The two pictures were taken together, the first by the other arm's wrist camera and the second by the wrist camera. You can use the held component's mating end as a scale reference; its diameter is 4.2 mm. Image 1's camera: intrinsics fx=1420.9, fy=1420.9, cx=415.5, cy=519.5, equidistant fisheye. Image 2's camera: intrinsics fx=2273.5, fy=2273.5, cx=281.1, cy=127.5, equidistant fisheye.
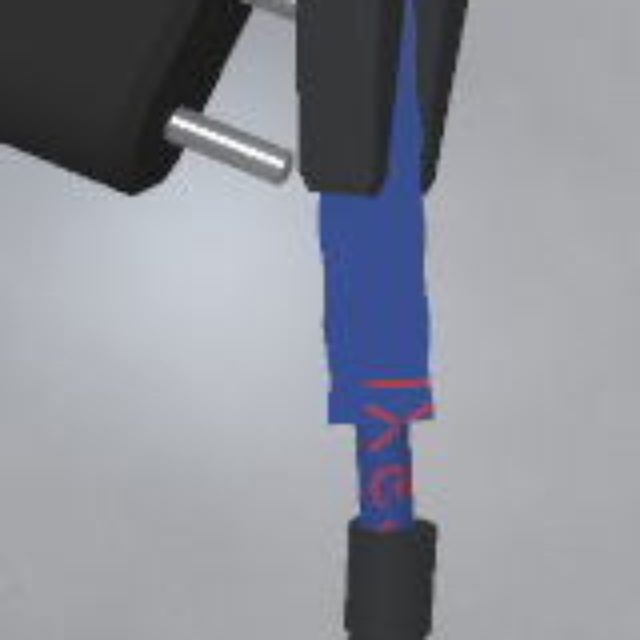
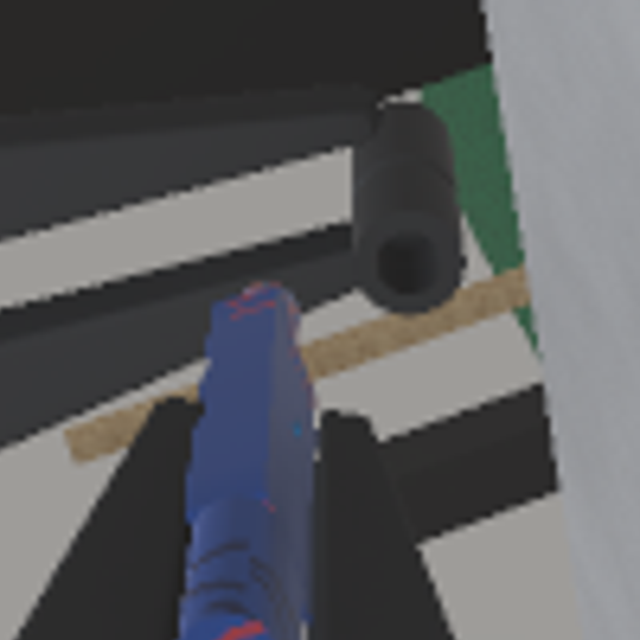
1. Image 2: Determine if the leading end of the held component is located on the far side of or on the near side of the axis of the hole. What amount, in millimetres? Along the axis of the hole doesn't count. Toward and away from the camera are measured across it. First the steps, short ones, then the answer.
Image 2: tip at (267, 313), hole at (409, 263)
Image 1: tip at (387, 526), hole at (393, 524)
Let g be the gap along the axis, d the offset away from image 2's camera, and s the offset to the right in image 2
s ≈ -9.2 mm
In image 2 it looks 2.7 mm out along the axis: 0.39 g + 0.92 d + 0.07 s = 2.7
In image 1 it looks -0.2 mm out along the axis: 0.97 g - 0.08 d + 0.21 s = -0.2
Solving: g = 2.0 mm, d = 2.8 mm
Answer: far side, 2.8 mm
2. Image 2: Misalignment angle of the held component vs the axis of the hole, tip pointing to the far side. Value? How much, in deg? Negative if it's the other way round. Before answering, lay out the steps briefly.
If it were straight, the held component would be seen about 24° from end-on
It's seen about 17° from end-on
Its tail end leans 24 - 17 = 7° to the near side, so its tip points to the far side
Answer: 7
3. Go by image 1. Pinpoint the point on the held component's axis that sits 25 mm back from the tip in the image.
(371, 200)
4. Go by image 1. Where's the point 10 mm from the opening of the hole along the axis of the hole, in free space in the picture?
(400, 406)
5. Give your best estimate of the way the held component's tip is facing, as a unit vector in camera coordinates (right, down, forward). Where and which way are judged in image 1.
[0.05, 0.98, 0.17]
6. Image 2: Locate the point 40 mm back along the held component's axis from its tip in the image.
(249, 558)
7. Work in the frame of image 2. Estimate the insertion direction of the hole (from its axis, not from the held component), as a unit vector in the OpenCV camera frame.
[0.03, -0.33, 0.94]
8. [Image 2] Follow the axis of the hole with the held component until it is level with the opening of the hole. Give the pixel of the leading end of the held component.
(268, 300)
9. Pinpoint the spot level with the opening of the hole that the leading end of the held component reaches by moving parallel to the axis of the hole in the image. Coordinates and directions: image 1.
(385, 552)
